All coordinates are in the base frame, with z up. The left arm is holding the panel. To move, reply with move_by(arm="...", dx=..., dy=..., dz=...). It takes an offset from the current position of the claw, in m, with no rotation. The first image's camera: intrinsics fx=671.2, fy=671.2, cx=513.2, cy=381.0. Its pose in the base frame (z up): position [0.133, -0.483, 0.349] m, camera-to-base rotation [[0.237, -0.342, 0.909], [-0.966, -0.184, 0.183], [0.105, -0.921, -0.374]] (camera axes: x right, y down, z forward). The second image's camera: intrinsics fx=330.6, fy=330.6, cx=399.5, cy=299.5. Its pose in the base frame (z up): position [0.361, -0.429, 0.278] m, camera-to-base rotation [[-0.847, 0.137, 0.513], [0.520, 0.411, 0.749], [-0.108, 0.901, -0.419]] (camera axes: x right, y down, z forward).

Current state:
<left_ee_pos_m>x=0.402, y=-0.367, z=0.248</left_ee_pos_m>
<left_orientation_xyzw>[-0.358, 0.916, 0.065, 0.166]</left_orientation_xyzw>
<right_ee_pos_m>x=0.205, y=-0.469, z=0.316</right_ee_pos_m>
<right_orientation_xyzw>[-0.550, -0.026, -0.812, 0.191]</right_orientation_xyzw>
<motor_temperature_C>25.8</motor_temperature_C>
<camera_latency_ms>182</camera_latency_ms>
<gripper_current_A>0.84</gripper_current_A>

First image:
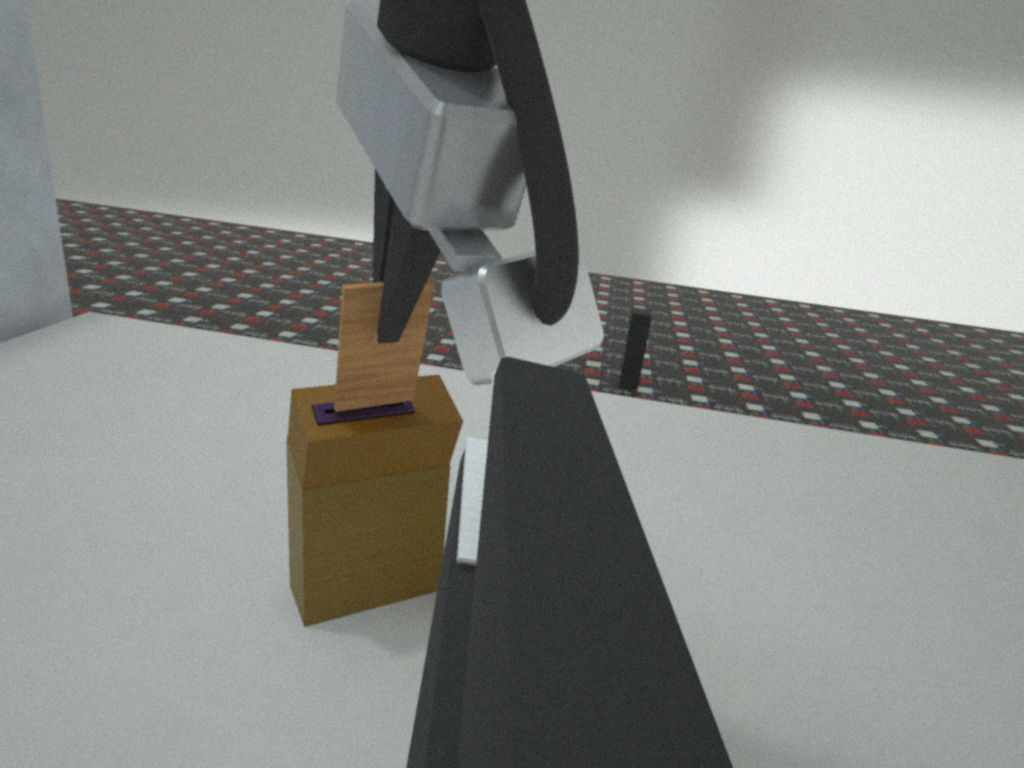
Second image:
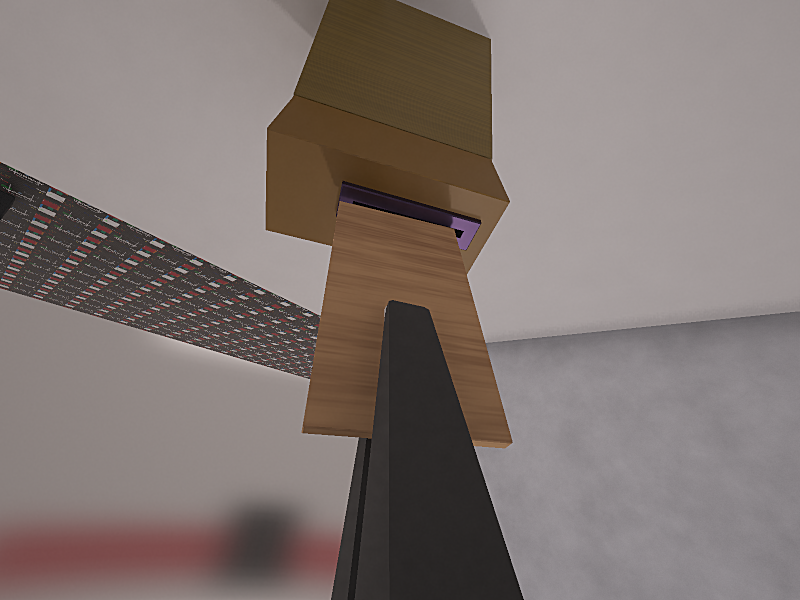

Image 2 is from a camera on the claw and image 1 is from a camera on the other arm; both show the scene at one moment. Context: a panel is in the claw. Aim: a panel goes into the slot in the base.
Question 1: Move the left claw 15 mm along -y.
move_by(arm="left", dx=0.000, dy=-0.015, dz=0.000)
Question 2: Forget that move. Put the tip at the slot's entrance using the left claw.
move_by(arm="left", dx=-0.001, dy=0.004, dz=-0.002)
